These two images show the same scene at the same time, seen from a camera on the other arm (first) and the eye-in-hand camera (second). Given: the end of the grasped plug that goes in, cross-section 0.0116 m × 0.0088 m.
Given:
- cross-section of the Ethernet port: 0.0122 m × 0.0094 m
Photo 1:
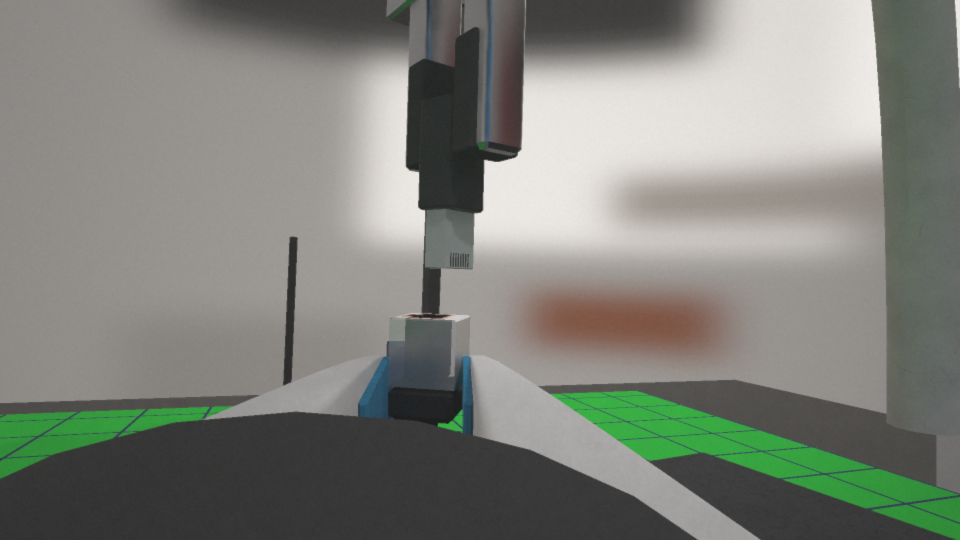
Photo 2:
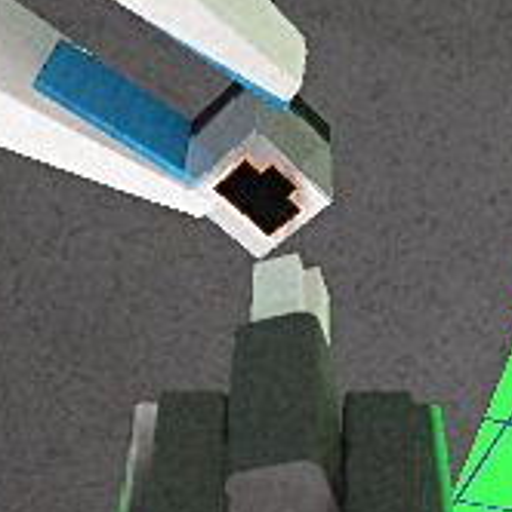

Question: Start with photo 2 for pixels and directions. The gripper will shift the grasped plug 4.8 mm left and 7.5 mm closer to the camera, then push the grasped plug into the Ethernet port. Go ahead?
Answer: No. Turn the grasped plug 27° counterclockwise, as seen from its tail end. Then make that move, and push it straight in.
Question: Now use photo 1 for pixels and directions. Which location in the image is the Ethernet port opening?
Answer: [431, 316]
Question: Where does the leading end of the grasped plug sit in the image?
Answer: [449, 268]
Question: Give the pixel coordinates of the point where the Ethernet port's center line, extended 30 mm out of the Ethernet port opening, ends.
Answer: [435, 193]
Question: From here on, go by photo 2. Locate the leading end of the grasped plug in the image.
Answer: [287, 287]
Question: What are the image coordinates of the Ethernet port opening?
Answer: [257, 199]
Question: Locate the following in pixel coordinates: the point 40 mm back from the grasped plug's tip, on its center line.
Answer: [285, 488]
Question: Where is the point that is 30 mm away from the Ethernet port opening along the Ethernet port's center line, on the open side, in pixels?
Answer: [251, 326]
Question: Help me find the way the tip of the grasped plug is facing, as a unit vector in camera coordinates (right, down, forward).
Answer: [0.01, -0.73, 0.68]
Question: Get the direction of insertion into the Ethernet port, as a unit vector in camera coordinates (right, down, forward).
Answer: [0.01, -0.73, 0.68]
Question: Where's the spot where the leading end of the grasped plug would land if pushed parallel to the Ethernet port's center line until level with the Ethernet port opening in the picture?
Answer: [287, 241]
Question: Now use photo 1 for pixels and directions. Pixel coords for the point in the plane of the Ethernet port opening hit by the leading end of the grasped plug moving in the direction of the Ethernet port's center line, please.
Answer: [448, 314]
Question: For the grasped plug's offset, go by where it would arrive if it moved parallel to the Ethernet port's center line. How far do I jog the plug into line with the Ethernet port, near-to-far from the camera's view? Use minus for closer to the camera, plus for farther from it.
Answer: -7.9 mm
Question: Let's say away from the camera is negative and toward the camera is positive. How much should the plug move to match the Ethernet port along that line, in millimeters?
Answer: +7.9 mm
